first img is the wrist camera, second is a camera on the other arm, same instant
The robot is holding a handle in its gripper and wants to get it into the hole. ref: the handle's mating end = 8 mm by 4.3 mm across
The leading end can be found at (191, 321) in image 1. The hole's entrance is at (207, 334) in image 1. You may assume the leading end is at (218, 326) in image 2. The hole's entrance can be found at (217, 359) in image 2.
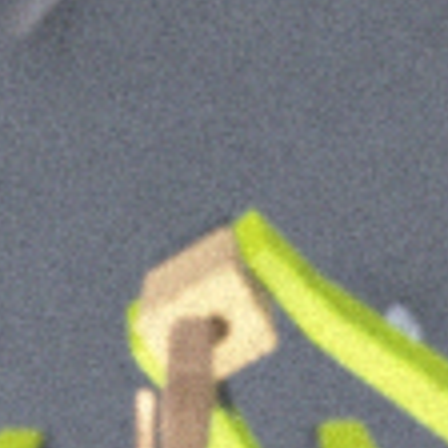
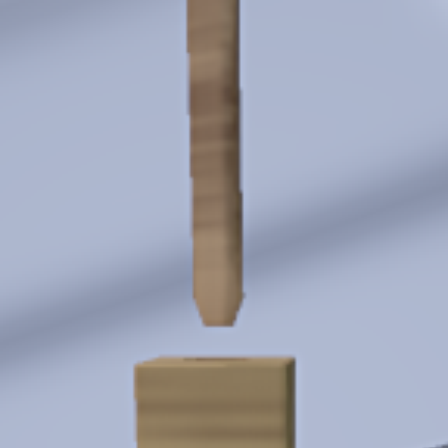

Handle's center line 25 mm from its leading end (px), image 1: (189, 365)
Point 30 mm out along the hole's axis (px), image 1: (206, 387)
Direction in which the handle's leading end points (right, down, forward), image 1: [0.00, -0.34, 0.94]
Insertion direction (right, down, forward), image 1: [0.00, -0.34, 0.94]
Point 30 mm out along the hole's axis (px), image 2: (213, 137)
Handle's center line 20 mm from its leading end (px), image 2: (216, 183)
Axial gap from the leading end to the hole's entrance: 4.5 mm
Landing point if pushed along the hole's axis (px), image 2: (219, 357)
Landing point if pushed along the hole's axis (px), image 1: (192, 314)
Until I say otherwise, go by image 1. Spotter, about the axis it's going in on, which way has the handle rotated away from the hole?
Clockwise
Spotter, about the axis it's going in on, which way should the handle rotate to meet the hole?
Counterclockwise
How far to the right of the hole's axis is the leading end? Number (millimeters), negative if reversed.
-2.8
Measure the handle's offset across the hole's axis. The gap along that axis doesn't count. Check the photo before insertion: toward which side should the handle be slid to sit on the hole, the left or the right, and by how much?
The right, 2.8 mm
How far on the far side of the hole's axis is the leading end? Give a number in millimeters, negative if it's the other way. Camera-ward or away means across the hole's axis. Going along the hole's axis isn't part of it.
-3.6
